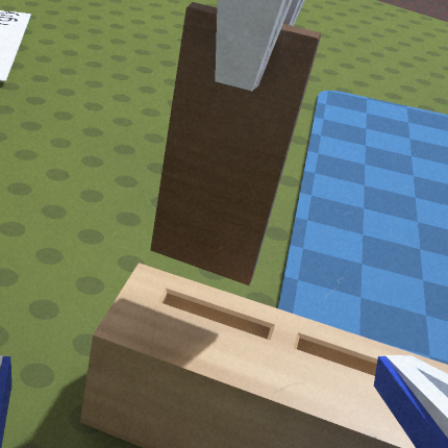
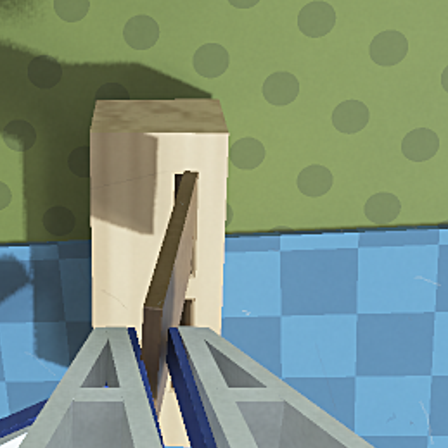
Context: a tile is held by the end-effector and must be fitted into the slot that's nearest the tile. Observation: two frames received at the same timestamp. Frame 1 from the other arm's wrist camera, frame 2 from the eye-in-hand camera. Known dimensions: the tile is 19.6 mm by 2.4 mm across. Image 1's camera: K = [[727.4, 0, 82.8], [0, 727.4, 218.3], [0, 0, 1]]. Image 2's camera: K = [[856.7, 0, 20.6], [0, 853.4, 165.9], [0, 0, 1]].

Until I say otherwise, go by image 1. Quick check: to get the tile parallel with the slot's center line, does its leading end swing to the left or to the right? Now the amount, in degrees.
left, 1°
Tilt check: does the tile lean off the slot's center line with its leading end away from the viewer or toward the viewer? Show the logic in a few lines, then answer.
Leading end at (200, 264)
30 mm back along its center line: (228, 131)
If it were straight, that would be at (234, 120)
The difference has a component of 10.3 px toward the viewer
At about 2.49 px/mm, that's 10.3 / 2.49 = 4.1 mm
Its back end leans asin(4.1 / 30) = 8° that way, so its leading end points away from the viewer
So: away
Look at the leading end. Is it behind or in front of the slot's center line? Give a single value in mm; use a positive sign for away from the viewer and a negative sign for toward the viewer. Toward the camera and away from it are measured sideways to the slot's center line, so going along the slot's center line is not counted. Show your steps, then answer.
Image 1: leading end at (200, 264), slot at (216, 313)
Image 2: leading end at (187, 221), slot at (183, 226)
Let g be the gap along the axis, d the offset away from image 1's camera, and s the offset to the right in image 1
s ≈ -5.1 mm
In image 1 it looks 8.0 mm out along the axis: 0.79 g + 0.62 d + 0.01 s = 8.0
In image 2 it looks 0.7 mm across the axis (right is positive): 1.0 d + 0.01 s = 0.7
Solving: g = 9.6 mm, d = 0.8 mm
So: 0.8
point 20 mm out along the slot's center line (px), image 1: (238, 227)
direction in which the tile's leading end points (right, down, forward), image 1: [-0.05, 0.76, 0.65]
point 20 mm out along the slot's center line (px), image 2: (188, 273)
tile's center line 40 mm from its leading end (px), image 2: (158, 337)
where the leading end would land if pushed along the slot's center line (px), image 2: (185, 201)
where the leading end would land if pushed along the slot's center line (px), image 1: (191, 304)
